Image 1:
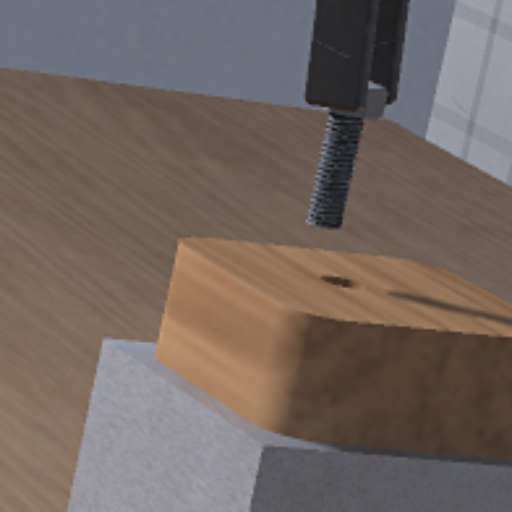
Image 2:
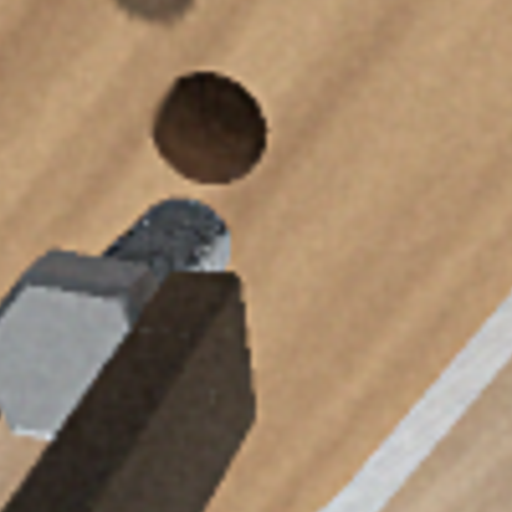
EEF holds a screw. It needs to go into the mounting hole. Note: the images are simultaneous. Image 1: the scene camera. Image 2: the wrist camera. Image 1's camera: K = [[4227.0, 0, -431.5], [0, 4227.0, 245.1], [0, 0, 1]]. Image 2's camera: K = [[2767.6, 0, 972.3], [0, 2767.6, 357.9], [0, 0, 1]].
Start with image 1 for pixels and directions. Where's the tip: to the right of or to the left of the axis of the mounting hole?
Left
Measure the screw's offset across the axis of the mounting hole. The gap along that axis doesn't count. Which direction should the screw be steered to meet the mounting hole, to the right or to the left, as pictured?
It should be steered to the right.
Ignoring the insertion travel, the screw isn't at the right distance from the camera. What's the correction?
Bring it closer to the camera.
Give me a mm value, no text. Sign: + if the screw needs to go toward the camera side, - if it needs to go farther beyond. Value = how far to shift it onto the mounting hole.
1.4
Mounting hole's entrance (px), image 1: [342, 282]
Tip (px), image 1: [323, 225]
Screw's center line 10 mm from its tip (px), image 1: [336, 164]
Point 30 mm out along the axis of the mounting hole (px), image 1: [383, 99]
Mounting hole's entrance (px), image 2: [208, 128]
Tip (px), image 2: [185, 241]
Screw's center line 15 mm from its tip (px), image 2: [113, 315]
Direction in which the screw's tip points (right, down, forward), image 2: [0.00, -0.32, 0.95]
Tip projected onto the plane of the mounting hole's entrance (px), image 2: [219, 206]
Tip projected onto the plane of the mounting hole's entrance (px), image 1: [312, 274]
